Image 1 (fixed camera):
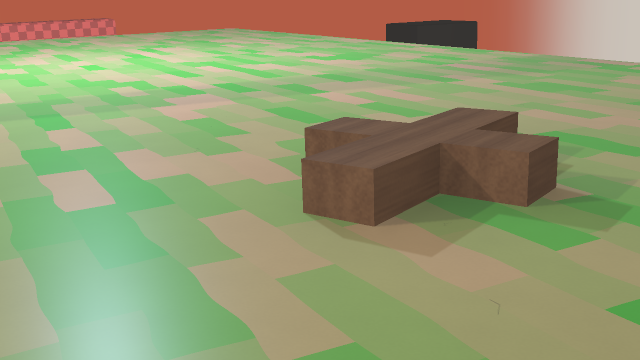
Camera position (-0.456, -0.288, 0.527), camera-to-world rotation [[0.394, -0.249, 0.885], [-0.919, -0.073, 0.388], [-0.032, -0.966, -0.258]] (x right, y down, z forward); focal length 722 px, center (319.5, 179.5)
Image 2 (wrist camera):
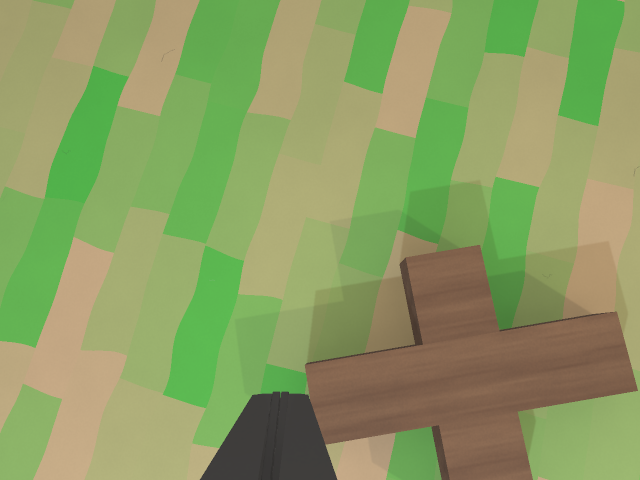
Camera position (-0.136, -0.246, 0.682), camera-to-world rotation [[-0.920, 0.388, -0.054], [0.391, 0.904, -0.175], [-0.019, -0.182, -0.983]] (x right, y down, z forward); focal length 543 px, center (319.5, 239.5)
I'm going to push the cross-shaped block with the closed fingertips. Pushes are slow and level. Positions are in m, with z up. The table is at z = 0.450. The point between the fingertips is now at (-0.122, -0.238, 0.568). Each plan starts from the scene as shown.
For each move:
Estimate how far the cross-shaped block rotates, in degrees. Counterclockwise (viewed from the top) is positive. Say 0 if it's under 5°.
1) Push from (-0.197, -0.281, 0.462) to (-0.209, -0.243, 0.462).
-21
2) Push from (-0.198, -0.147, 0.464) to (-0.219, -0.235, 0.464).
40
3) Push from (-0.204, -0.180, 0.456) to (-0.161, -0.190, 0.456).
-34
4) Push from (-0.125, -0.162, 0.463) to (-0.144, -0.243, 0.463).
-31
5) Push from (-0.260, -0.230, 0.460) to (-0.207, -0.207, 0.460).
-26
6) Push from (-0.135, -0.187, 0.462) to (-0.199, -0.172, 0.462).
41
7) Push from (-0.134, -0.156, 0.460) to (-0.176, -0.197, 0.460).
22
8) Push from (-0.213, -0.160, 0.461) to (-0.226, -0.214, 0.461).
24
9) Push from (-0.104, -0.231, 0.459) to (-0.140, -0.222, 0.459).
0
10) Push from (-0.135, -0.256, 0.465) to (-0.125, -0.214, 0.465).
28
